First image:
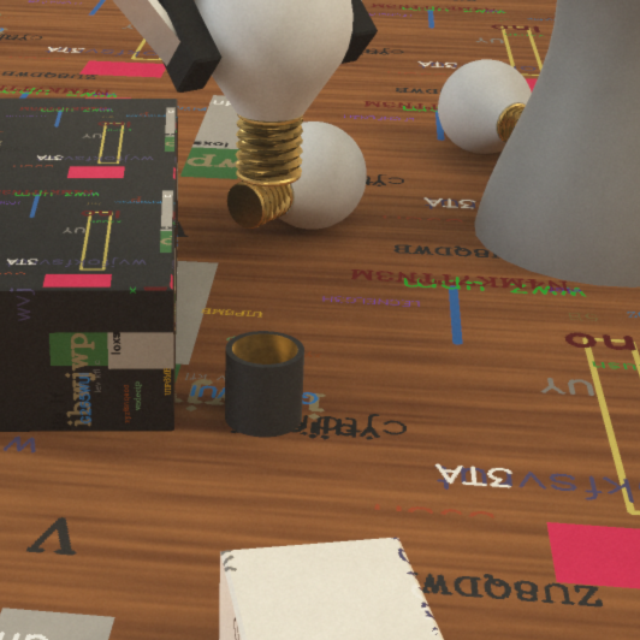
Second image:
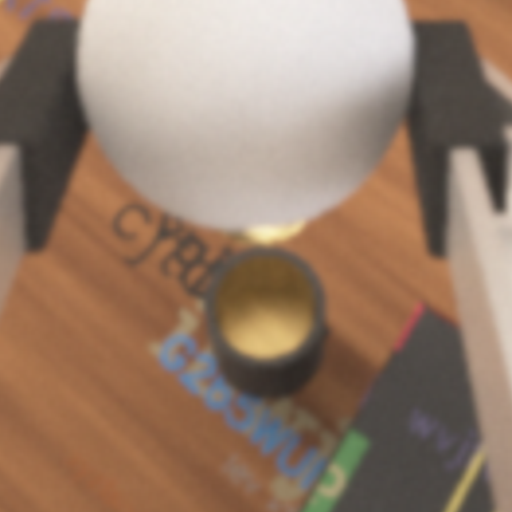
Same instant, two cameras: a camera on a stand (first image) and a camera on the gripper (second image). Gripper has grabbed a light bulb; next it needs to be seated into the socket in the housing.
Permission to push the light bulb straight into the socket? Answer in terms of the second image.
Yes. It's lined up and straight, so push it straight in.
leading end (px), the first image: [268, 176]
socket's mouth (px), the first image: [265, 348]
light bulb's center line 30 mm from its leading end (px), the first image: [271, 33]
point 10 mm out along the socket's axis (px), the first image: [266, 308]
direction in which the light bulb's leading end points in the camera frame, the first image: [0.00, 0.90, 0.44]
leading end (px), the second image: [257, 191]
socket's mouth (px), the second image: [265, 304]
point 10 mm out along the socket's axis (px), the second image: [263, 280]
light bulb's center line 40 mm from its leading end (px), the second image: [242, 20]
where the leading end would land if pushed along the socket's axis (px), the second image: [266, 304]
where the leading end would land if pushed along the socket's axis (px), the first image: [264, 349]
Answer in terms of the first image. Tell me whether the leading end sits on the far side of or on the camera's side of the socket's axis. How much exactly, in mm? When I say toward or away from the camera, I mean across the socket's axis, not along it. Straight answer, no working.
0 mm
